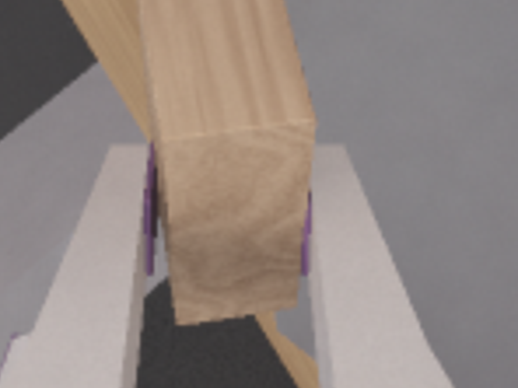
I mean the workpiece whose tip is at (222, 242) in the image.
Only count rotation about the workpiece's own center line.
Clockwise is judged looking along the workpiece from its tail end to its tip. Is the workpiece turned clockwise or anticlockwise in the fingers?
anticlockwise

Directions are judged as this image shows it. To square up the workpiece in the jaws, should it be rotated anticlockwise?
no

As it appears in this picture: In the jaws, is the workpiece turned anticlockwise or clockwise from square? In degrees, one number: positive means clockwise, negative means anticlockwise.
-10

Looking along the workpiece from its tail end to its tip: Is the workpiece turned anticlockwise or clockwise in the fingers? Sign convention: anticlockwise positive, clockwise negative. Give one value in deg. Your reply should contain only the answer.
10
